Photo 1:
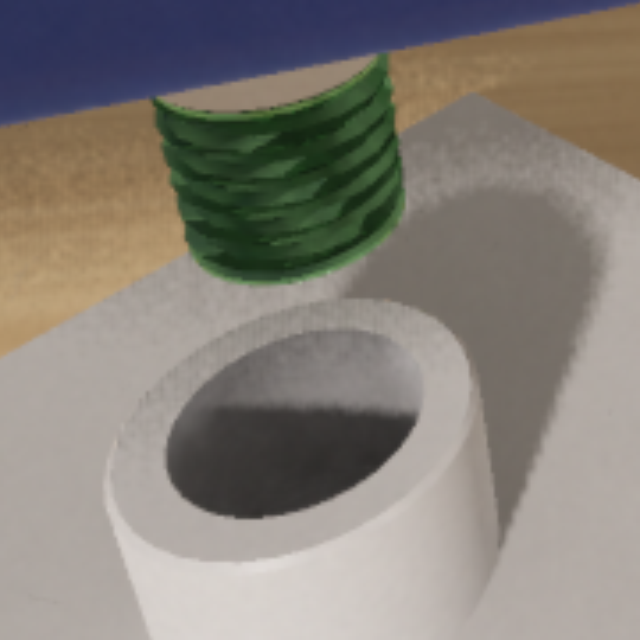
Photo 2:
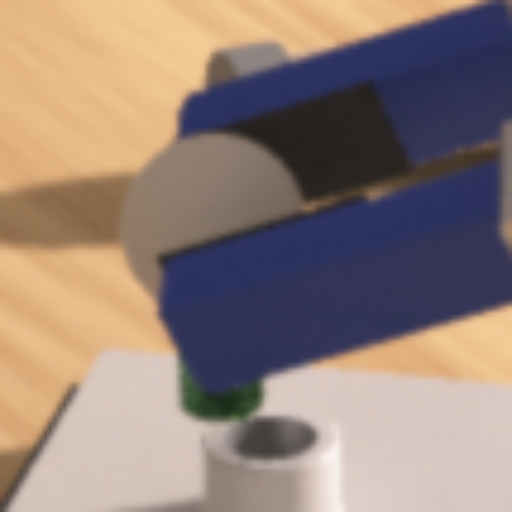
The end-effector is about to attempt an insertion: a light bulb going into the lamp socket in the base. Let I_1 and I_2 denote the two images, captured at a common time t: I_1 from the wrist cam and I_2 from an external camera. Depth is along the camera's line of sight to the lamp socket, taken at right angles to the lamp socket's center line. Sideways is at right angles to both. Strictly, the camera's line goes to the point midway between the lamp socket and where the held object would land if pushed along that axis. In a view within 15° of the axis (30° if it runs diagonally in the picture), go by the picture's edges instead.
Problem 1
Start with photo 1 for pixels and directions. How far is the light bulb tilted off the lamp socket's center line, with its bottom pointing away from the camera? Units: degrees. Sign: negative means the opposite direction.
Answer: -1
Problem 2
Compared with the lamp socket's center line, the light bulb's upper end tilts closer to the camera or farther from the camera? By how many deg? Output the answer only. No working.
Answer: Farther, 1°
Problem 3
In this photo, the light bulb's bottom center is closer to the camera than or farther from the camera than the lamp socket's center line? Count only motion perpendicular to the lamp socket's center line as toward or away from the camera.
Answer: Farther
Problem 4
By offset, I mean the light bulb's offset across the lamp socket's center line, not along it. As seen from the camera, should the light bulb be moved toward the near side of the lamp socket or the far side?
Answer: near
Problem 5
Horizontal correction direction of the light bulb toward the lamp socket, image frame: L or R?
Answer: L
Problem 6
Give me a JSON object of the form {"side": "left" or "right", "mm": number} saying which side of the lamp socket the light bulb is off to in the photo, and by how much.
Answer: {"side": "right", "mm": 2.2}
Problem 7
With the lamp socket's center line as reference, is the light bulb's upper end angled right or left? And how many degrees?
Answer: Right, 1°
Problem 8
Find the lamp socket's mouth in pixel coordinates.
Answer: (299, 416)
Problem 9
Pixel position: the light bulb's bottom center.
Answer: (301, 220)
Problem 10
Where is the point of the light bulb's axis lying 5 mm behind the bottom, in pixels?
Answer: (288, 151)
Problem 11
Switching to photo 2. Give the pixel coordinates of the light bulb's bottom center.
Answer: (222, 404)
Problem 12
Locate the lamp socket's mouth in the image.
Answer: (270, 437)
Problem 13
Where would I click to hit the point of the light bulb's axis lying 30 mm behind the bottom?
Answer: (212, 206)
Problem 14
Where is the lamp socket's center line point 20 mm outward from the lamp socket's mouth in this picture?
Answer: (267, 308)
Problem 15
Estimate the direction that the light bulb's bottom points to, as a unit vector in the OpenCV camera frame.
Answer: [0.05, 0.91, 0.42]
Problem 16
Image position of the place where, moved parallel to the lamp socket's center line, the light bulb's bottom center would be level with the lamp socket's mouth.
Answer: (224, 453)
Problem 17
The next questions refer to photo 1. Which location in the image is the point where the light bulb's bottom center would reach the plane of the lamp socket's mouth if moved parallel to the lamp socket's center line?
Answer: (321, 316)
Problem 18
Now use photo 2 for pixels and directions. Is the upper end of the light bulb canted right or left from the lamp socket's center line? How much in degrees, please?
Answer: Left, 1°
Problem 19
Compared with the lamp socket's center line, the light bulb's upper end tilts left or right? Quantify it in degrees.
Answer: Left, 1°
